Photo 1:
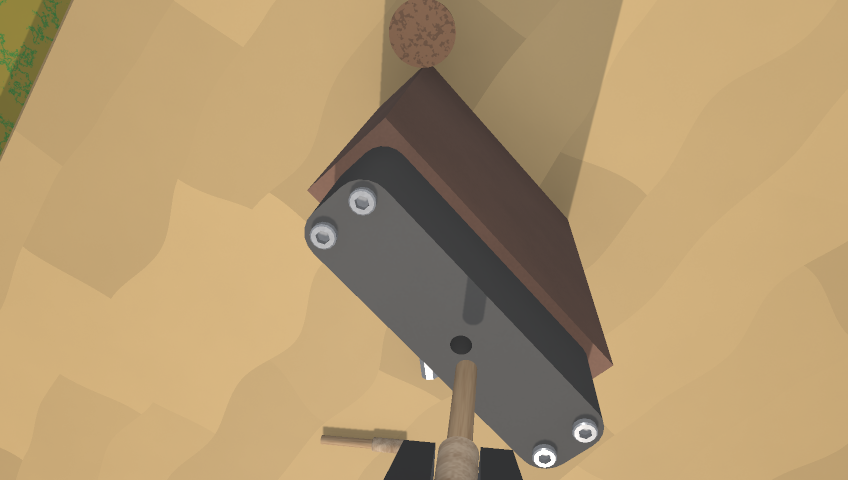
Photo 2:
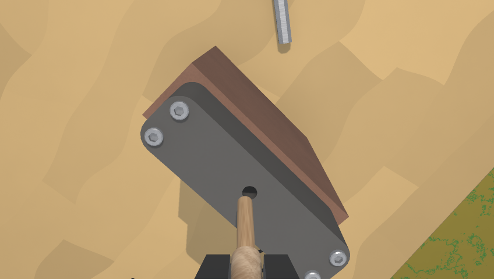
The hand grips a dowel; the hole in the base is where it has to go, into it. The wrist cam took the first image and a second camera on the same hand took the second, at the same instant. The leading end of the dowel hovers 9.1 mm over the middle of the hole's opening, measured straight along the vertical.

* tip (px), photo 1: (466, 369)
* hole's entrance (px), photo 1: (461, 345)
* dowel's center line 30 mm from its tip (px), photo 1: (458, 455)
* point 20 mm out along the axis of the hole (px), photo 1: (456, 394)
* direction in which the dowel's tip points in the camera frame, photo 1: [0.11, -0.34, 0.93]
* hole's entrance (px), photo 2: (249, 192)
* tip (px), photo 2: (244, 202)
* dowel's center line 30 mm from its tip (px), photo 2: (246, 260)
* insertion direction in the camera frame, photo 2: [0.00, -0.30, 0.96]
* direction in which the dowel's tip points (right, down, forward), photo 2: [-0.02, -0.33, 0.94]
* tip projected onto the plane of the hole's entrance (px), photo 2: (245, 191)
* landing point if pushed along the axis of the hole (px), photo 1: (467, 348)
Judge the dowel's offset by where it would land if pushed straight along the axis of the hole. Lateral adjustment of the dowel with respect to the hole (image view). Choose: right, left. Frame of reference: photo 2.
Right
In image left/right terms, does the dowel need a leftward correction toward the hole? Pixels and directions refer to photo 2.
No
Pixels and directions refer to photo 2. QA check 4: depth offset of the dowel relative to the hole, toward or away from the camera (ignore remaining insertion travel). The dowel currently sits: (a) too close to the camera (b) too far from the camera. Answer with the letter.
a
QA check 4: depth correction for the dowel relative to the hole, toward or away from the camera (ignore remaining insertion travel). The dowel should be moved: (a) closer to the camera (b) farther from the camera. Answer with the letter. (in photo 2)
b
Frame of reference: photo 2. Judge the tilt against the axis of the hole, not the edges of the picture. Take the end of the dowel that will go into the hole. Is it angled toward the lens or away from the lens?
Toward the lens
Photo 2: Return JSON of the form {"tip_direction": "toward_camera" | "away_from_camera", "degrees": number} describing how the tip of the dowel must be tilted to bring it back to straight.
{"tip_direction": "away_from_camera", "degrees": 2}
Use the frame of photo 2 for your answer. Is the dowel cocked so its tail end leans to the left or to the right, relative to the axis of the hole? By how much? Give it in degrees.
right, 1 degree
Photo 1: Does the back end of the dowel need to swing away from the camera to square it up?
Yes
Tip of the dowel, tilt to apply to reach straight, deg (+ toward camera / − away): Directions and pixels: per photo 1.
2°
